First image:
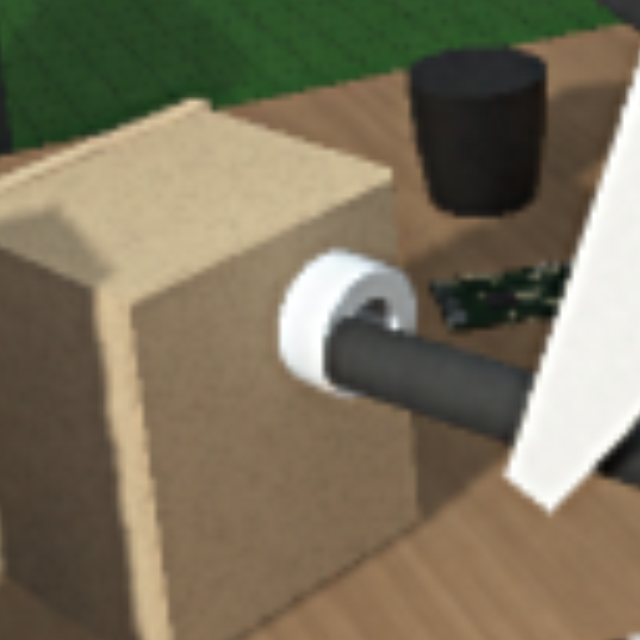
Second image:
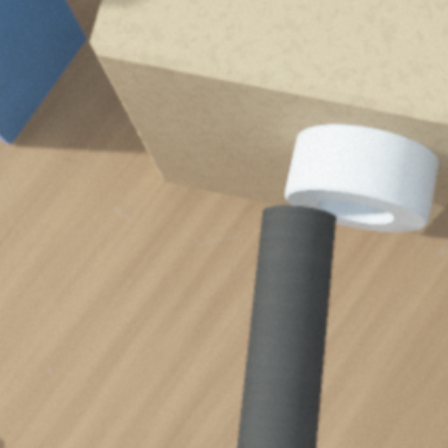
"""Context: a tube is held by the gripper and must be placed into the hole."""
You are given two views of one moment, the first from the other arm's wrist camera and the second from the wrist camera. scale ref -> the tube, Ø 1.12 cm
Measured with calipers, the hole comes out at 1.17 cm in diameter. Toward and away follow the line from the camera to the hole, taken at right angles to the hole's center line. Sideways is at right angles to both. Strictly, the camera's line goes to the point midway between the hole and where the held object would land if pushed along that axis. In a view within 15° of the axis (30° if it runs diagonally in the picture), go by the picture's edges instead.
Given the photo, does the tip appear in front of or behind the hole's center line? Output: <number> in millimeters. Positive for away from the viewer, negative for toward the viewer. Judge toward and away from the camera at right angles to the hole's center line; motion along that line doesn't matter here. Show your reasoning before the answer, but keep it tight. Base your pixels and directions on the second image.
The second image: tip at (299, 214), hole at (355, 211)
The first image: tip at (345, 351), hole at (370, 334)
Let g be the gap along the axis, d the offset away from the second image's camera, and s the offset to the right in the second image
s ≈ -8.1 mm
In the second image it looks 2.1 mm out along the axis: 0.97 g + 0.24 d + 0.01 s = 2.1
In the first image it looks 4.0 mm across the axis (down is positive): 0.78 d - 0.62 s = 4.0
Solving: g = 2.6 mm, d = -1.3 mm
Answer: -1.3
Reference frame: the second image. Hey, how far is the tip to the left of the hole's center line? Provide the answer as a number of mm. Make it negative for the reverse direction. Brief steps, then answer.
Tip at (299, 214), hole at (355, 211)
Gap along the axis ≈ 2.5 mm
Pushed straight in, it lands at (302, 198)
Its miss has a component of 53.7 px to the left
Scale that way ≈ 6.61 px/mm
Offset = 53.7 / 6.61 = 8.1 mm
Answer: 8.1
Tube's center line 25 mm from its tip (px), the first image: (476, 393)
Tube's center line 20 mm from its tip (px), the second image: (286, 348)
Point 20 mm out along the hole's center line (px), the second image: (328, 341)
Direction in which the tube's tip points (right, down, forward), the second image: [0.11, -0.97, 0.22]
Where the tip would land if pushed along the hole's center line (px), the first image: (333, 346)
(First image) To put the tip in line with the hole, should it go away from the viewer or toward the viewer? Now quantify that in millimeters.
7.2 mm away
